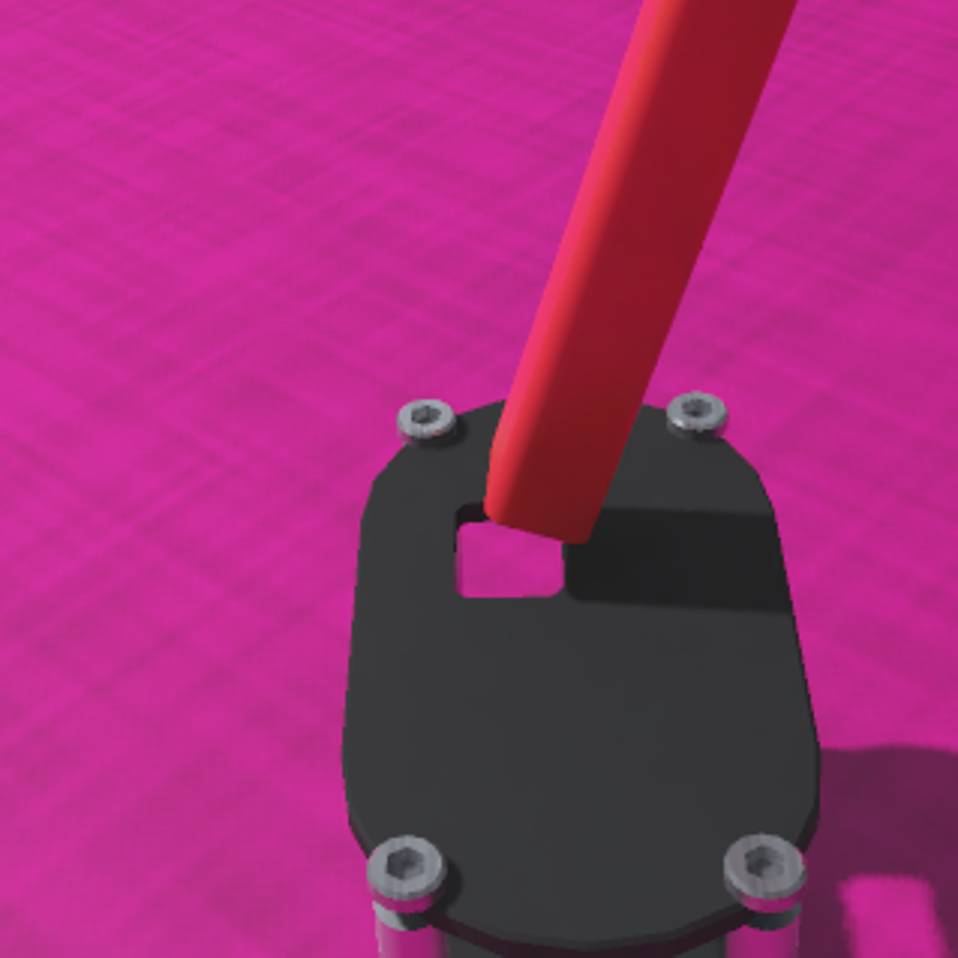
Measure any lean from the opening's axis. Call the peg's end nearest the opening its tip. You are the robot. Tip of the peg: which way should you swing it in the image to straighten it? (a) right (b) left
a
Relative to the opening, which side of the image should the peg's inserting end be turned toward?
Right
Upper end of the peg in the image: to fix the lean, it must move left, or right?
left
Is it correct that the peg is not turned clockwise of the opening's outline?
No
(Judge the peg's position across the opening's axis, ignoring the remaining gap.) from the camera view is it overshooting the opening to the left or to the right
to the right
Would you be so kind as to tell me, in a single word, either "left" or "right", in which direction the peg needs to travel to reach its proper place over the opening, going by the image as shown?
left
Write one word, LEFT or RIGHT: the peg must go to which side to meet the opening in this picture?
LEFT
